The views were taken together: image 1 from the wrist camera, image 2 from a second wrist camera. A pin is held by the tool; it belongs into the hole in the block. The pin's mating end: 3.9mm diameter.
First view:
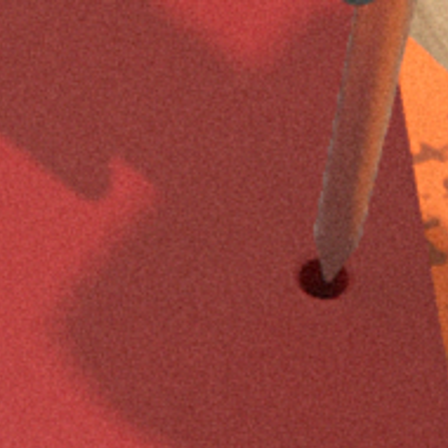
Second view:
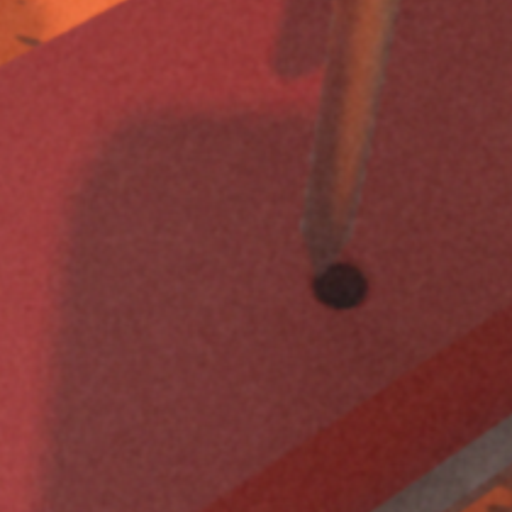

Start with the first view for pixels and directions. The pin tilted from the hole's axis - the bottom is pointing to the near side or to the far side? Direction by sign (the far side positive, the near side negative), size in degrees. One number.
0

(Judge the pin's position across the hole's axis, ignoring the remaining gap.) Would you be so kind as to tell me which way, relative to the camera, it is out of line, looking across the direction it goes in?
Toward the camera

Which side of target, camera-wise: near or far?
Near.

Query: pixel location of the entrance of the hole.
(324, 275)

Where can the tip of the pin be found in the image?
(328, 278)

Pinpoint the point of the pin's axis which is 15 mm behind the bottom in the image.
(353, 157)

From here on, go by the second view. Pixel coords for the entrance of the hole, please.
(340, 282)

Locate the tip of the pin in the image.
(318, 274)

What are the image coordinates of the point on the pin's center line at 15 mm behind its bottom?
(341, 145)

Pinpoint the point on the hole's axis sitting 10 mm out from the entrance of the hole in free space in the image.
(354, 200)

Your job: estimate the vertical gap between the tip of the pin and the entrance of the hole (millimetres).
2.7

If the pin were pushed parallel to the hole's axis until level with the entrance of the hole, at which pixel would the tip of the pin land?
(315, 295)

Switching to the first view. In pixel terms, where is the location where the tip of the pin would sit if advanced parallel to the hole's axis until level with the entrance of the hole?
(325, 297)

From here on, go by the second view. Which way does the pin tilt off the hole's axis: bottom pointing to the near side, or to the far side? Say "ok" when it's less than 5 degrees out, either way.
ok

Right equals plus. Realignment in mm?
1.9 mm

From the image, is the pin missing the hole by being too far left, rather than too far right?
Yes
